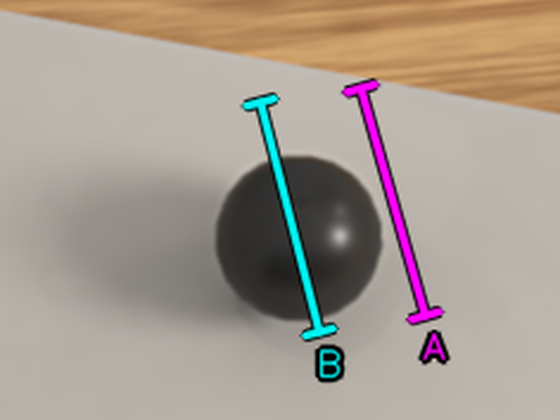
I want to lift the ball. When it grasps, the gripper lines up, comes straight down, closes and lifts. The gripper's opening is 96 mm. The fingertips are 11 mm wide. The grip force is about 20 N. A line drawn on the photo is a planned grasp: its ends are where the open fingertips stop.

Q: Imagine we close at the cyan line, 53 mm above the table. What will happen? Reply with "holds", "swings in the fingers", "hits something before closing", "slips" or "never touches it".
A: slips
